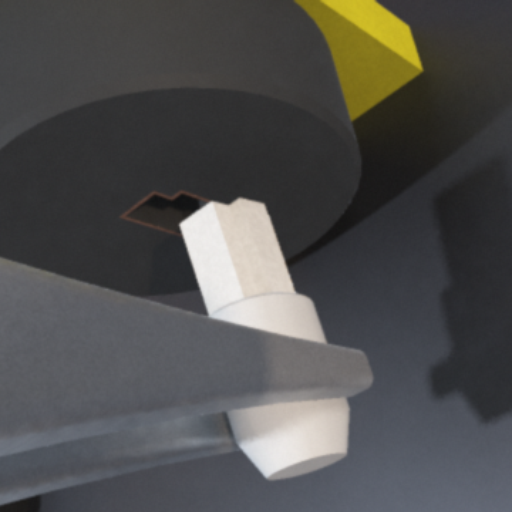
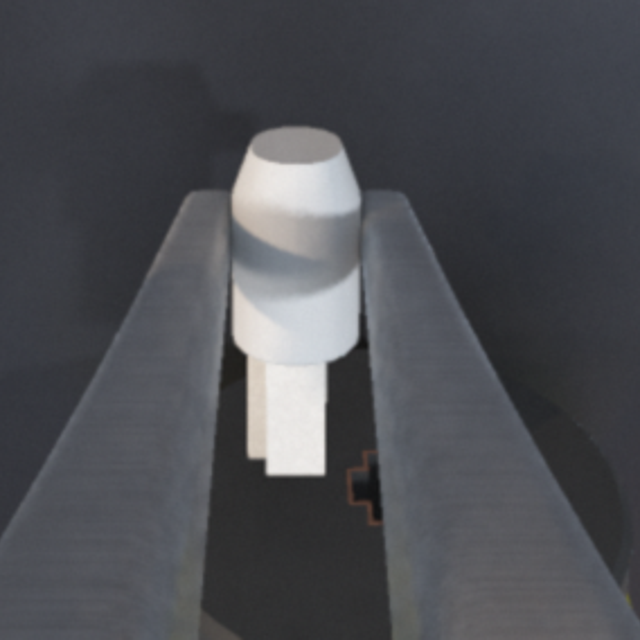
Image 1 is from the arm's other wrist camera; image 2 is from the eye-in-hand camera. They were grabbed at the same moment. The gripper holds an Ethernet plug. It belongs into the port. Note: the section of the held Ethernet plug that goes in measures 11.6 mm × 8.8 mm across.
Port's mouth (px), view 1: (171, 215)
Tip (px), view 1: (224, 218)
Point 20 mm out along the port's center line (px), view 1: (196, 332)
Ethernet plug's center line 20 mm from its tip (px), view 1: (267, 345)
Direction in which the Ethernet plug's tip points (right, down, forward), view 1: [-0.34, -0.93, 0.17]
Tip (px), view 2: (295, 447)
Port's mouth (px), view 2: (398, 485)
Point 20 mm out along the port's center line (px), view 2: (403, 349)
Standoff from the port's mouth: 8.1 mm
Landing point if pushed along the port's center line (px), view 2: (295, 502)
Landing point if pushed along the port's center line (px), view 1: (213, 169)

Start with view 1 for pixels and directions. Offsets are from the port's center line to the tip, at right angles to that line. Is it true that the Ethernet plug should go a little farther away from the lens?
Yes

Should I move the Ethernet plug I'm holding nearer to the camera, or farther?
I should move it farther.

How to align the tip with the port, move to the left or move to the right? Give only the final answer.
Left

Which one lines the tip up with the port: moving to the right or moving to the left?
Left

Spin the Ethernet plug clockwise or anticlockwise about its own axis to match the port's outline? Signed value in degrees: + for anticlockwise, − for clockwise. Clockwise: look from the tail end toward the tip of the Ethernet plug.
1

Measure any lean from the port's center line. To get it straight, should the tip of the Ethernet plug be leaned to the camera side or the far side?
Lean it 6° to the far side.

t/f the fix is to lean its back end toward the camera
true

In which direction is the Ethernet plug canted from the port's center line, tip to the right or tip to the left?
Left

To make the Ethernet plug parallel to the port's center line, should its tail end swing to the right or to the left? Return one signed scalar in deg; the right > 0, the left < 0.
-5

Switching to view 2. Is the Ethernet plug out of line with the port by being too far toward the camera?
Yes

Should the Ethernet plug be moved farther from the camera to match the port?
Yes
